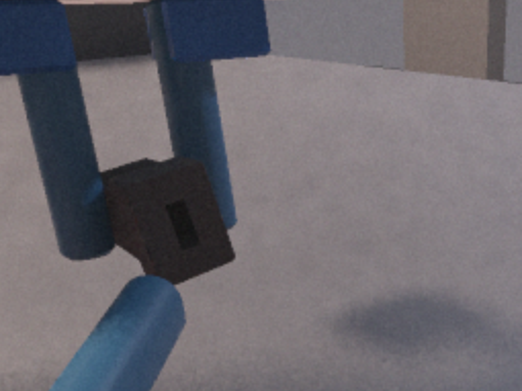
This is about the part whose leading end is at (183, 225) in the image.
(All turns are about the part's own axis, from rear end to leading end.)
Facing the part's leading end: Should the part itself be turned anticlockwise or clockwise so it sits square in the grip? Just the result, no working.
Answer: Clockwise
